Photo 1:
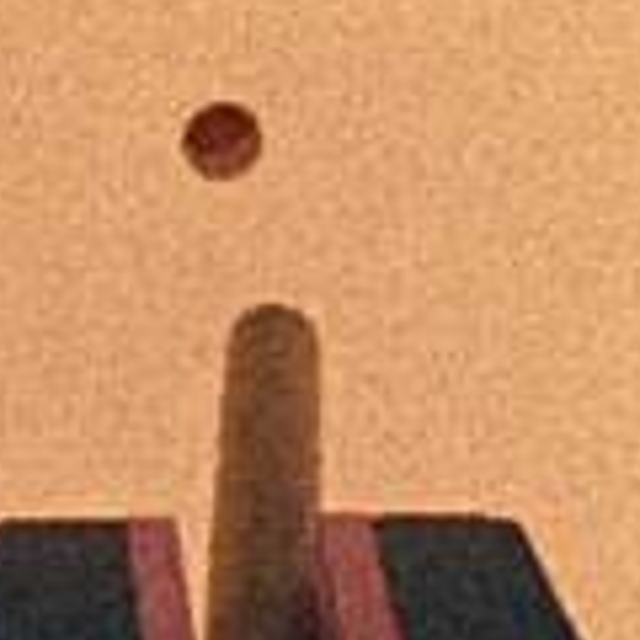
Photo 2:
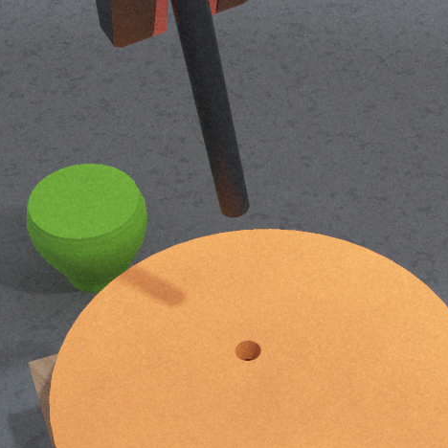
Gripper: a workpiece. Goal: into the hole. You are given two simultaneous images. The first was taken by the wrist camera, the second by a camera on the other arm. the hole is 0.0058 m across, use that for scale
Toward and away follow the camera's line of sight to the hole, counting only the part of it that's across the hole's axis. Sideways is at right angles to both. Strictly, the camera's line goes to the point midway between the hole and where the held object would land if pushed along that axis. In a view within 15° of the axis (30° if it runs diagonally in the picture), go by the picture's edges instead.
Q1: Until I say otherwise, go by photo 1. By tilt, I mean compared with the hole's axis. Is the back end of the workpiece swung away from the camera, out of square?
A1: No
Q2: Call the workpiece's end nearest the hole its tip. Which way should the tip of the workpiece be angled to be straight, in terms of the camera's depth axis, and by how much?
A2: Toward the camera, 4°
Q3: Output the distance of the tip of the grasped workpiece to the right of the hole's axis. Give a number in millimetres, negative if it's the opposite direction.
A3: -2
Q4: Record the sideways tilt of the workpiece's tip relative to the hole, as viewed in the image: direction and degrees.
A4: Right, 7°
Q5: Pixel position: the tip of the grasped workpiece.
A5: (272, 348)
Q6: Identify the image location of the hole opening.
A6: (222, 141)
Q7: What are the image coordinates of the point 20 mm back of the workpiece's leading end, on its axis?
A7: (269, 470)
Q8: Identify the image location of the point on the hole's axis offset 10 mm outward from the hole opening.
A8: (239, 179)
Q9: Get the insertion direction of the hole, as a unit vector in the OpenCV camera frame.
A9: [-0.05, -0.20, 0.98]
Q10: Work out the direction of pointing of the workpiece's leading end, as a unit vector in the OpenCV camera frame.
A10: [0.09, -0.19, 0.98]
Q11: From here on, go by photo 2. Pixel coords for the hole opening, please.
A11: (247, 350)
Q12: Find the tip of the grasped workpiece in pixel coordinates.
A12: (234, 206)
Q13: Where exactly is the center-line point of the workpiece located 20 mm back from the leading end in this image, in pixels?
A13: (216, 123)
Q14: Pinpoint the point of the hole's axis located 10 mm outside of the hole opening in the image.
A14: (246, 320)
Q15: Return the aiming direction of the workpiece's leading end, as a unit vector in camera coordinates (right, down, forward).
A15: [0.13, 0.56, 0.82]
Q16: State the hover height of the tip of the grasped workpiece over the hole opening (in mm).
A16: 44 mm
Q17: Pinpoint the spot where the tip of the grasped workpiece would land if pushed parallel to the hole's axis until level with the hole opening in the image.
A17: (240, 355)
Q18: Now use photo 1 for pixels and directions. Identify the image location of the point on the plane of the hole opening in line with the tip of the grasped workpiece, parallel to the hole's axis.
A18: (192, 148)
